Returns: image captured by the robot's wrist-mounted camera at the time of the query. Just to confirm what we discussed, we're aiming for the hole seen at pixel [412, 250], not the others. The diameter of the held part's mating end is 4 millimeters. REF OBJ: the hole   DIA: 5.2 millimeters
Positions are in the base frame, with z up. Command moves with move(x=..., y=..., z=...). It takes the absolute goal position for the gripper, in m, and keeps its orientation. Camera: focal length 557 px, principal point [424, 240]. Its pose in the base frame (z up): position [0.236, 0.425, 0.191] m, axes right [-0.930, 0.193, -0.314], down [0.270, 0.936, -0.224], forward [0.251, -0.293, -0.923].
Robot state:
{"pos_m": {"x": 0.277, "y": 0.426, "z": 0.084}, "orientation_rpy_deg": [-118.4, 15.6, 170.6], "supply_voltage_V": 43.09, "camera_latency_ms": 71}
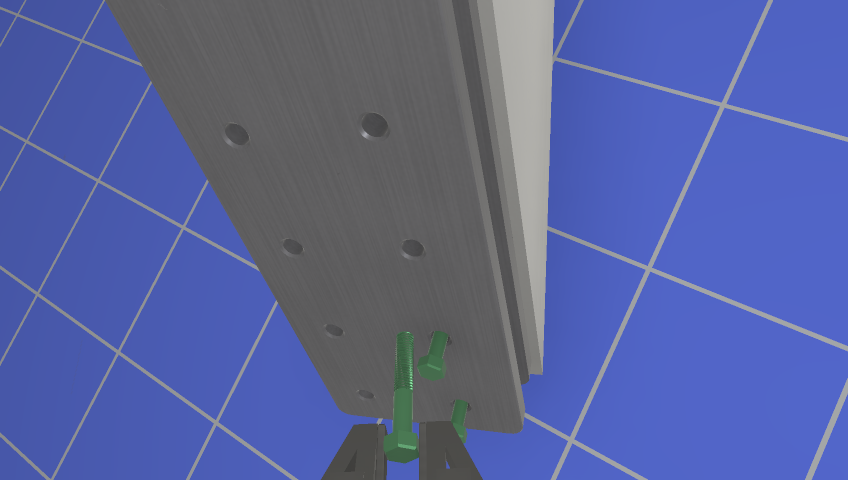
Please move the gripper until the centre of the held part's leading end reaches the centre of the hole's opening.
move(x=0.270, y=0.409, z=0.089)
